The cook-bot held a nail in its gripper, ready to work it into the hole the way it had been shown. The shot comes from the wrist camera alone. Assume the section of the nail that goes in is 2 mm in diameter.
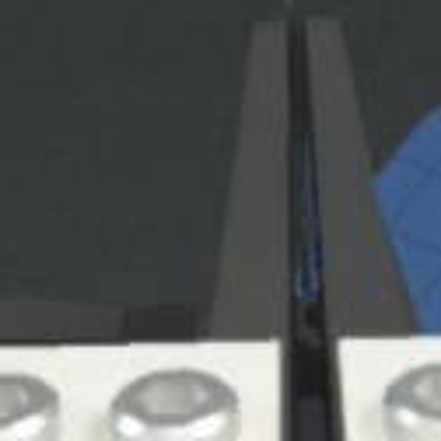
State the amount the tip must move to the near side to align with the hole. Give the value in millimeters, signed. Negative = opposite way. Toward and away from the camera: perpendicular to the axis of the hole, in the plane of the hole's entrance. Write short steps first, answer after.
Tip at (306, 296), hole at (318, 316)
Gap along the axis ≈ 6.3 mm
Pushed straight in, it lands at (308, 323)
Its miss has a component of 6.5 px to the near side
Scale that way ≈ 6.18 px/mm
Offset = 6.5 / 6.18 = 1.1 mm
Answer: -1.1
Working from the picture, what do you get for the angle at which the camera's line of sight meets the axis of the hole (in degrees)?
34
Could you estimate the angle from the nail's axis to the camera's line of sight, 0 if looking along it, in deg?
35
